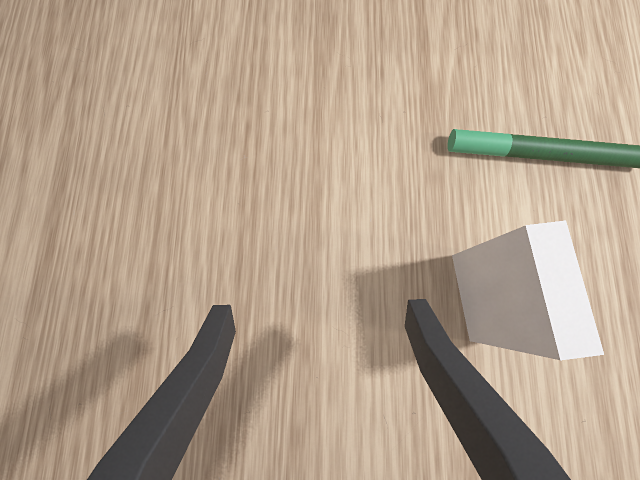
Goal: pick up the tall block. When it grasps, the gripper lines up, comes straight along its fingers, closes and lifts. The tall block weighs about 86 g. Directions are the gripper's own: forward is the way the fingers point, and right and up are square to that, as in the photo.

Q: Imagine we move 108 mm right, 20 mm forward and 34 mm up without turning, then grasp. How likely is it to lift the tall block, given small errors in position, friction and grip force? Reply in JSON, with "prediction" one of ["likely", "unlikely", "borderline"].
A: {"prediction": "likely"}

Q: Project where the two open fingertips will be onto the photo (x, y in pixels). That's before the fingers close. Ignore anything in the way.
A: (462, 228) and (631, 223)

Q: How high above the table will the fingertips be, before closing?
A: 81 mm

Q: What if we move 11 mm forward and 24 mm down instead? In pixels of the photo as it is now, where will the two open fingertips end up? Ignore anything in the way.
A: (244, 340) and (396, 336)

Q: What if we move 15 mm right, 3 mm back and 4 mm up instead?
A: (263, 315) and (441, 309)

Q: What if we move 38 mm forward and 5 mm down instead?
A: (248, 280) and (388, 276)

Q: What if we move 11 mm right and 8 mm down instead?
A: (259, 331) and (427, 326)

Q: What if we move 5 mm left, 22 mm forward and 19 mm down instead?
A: (238, 319) and (384, 314)

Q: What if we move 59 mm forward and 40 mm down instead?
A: (260, 305) and (378, 301)

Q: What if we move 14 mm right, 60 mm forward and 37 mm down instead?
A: (281, 299) and (399, 296)
